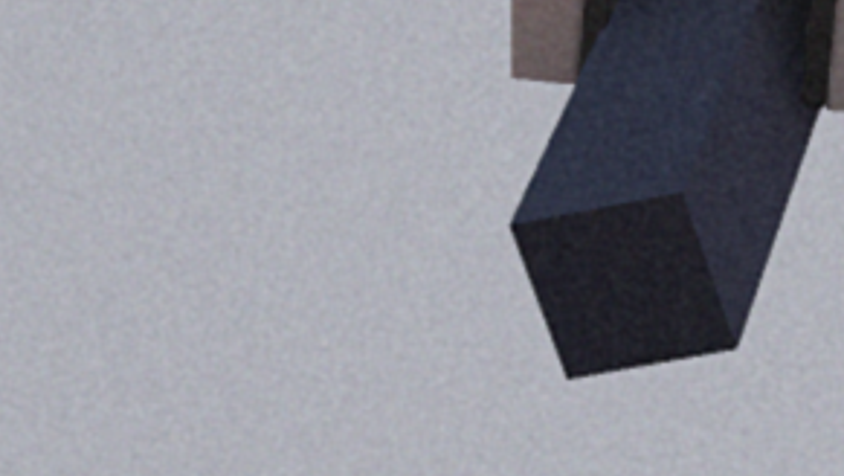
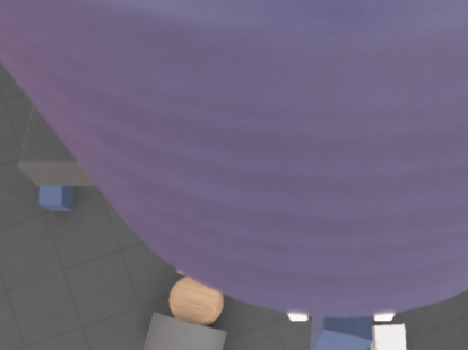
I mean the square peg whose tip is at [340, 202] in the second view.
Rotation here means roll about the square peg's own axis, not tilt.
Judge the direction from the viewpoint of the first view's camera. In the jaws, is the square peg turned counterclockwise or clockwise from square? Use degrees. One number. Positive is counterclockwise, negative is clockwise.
18
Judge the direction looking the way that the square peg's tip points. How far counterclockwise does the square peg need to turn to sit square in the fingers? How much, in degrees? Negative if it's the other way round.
18
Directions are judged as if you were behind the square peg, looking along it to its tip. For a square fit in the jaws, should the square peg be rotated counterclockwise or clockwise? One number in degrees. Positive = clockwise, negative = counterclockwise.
-18
